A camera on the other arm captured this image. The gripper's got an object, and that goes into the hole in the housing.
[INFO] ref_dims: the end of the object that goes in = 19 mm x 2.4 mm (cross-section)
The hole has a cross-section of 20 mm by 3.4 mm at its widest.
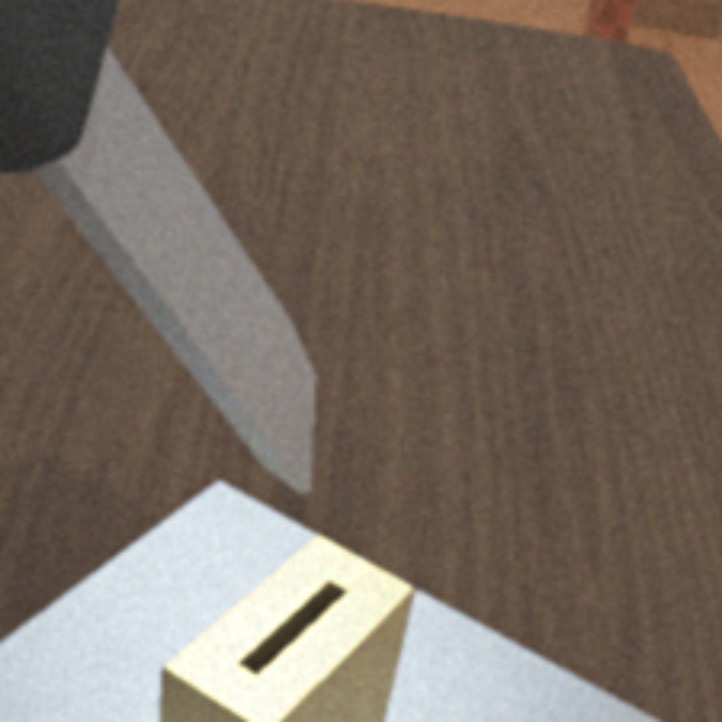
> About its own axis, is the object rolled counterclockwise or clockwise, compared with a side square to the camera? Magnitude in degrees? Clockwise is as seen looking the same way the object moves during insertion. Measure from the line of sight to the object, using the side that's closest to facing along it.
29 degrees clockwise

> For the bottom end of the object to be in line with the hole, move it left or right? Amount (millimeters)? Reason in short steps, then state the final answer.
Leading end at (308, 433), hole at (294, 626)
Gap along the axis ≈ 29.4 mm
Pushed straight in, it lands at (282, 620)
Its miss has a component of 12.8 px left
Scale that way ≈ 8.02 px/mm
Offset = 12.8 / 8.02 = 1.6 mm
Answer: 1.6 mm right

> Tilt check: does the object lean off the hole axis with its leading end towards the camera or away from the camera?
Away

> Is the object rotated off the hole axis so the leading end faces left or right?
Right

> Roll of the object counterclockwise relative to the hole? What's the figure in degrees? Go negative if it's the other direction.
31
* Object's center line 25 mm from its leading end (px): (202, 284)
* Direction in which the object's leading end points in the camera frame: [0.43, 0.57, 0.70]
